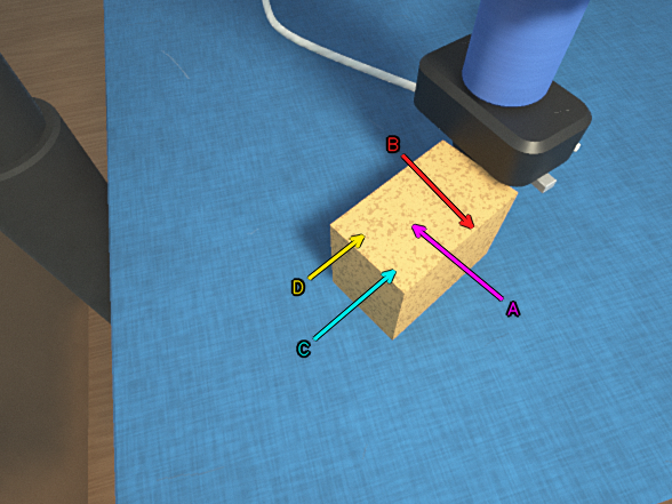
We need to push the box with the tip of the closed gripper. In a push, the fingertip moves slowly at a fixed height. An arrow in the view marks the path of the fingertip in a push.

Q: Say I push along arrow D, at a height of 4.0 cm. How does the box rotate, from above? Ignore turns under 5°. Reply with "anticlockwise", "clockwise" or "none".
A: clockwise
